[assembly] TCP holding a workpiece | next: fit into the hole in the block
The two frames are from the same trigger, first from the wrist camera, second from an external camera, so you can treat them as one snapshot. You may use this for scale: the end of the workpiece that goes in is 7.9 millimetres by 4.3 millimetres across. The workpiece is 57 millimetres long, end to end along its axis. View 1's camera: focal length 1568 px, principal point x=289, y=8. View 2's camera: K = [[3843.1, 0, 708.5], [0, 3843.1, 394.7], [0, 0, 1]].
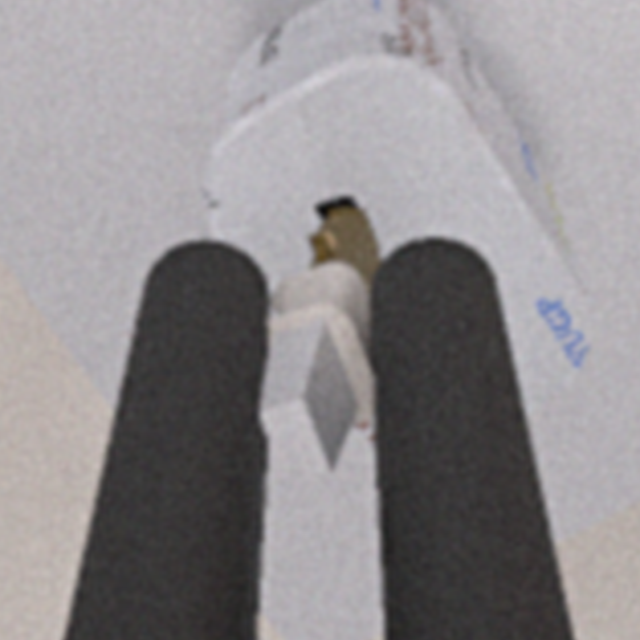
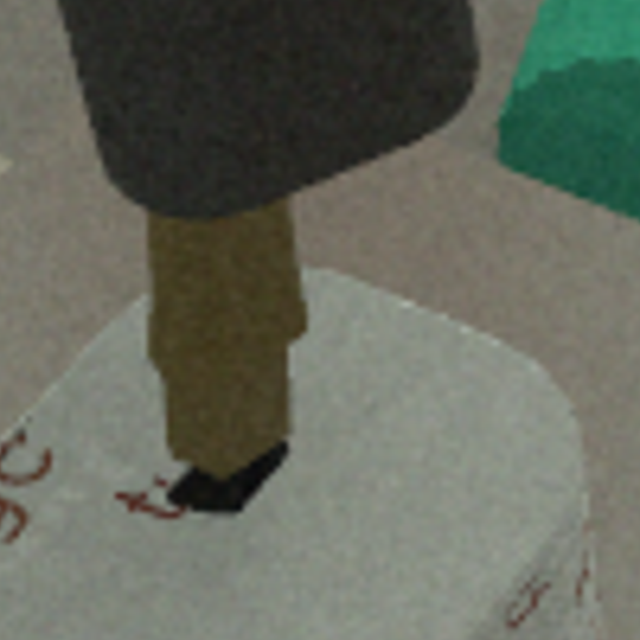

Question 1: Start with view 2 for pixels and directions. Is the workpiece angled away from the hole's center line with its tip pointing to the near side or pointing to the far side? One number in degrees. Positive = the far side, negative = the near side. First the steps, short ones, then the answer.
Tip at x=236, y=440
10 mm back along its center line: x=227, y=316
If it were straight, that would be at x=215, y=331
The difference has a component of 12.8 px to the far side
At about 12.1 px/mm, that's 12.8 / 12.1 = 1.1 mm
Its rear end leans asin(1.1 / 10) = 6° that way, so its tip points to the near side
So: -6

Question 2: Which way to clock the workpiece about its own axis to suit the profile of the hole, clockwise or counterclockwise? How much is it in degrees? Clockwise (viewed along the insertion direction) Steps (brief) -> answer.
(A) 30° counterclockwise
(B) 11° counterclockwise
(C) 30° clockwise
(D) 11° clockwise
Across its tip, its midline runs from x=189, y=472 to x=282, y=410
Matched to the hole, that would run from x=198, y=477 to x=273, y=405
So it's rolled about 11° clockwise
So: B

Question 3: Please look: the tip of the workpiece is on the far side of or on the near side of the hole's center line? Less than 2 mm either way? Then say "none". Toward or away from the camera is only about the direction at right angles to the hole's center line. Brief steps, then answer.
View 2: tip at x=236, y=440, hole at x=232, y=469
View 1: tip at x=357, y=234, hole at x=347, y=223
Let g be the gap along the axis, d the offset away from view 2's camera, and s the offset to the right in view 2
s ≈ 0.6 mm
In view 2 it looks 1.6 mm out along the axis: 0.66 g + 0.75 d = 1.6
In view 1 it looks 1.3 mm across the axis (right is positive): -0.98 d + 0.21 s = 1.3
Solving: g = 3.8 mm, d = -1.2 mm
So: none

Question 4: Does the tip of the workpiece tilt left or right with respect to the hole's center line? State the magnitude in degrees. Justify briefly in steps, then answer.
Tip at x=236, y=440
10 mm back along its center line: x=227, y=316
If it were straight, that would be at x=215, y=331
The difference has a component of 14.5 px right
At about 16.84 px/mm, that's 14.5 / 16.84 = 0.9 mm
Its rear end leans asin(0.9 / 10) = 5° that way, so its tip points left
So: Left, 5°
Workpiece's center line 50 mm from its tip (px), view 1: x=305, y=407
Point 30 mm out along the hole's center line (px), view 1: x=342, y=341
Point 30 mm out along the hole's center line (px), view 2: x=164, y=125
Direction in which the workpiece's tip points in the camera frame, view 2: [-0.02, 0.75, 0.66]
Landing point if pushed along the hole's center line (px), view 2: x=244, y=480
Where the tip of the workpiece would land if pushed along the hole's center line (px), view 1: x=357, y=221
